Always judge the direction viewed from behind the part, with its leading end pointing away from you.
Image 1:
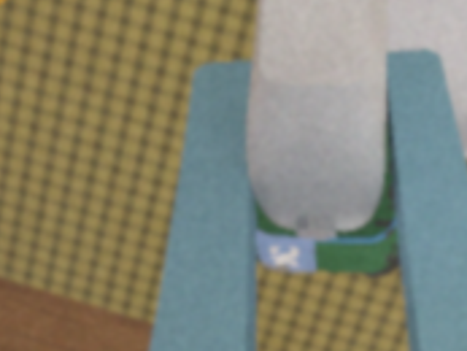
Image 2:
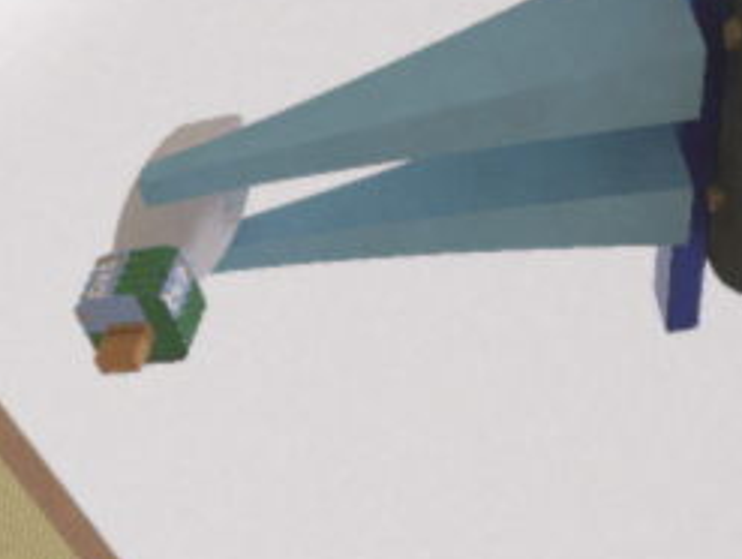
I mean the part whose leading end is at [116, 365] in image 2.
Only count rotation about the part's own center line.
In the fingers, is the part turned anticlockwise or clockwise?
clockwise
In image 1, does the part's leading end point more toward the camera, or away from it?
away
